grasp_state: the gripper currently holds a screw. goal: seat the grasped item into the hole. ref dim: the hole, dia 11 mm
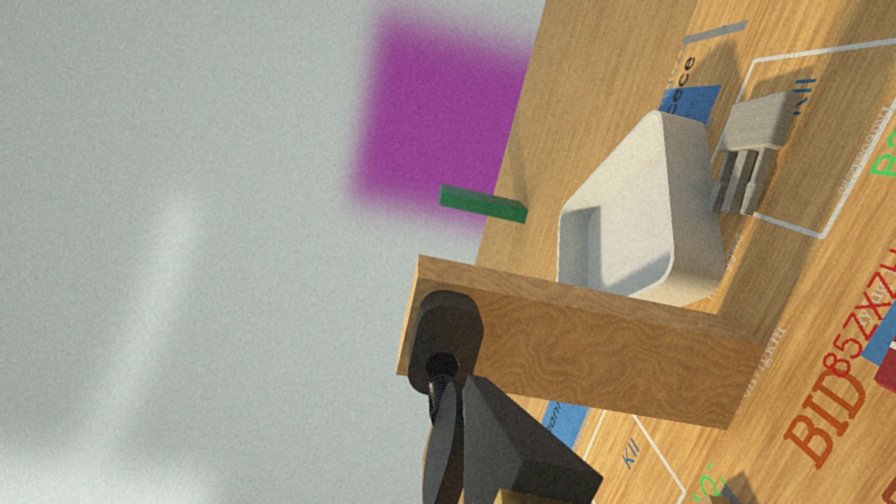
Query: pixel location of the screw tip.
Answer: [442, 386]
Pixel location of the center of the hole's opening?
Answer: [442, 367]
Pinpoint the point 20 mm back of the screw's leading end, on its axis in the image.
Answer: [446, 426]
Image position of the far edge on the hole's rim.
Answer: [443, 381]
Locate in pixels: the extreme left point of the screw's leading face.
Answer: [428, 387]
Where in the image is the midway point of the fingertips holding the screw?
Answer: [453, 444]
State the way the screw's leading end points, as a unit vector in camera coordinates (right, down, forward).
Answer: [-0.07, -0.28, 0.96]
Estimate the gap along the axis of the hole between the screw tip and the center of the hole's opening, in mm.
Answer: 3
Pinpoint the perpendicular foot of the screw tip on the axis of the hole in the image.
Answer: [442, 371]
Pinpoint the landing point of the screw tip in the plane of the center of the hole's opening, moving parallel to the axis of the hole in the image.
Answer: [442, 382]
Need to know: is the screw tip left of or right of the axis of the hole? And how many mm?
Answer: 0 mm
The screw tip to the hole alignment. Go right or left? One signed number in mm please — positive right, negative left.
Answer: 0
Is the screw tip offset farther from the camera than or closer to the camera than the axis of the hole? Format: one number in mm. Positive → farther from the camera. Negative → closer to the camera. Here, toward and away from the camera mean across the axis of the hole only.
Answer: 6
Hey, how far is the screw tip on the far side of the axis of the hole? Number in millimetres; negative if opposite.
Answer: 6
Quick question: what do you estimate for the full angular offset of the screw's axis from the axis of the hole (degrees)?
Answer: 1
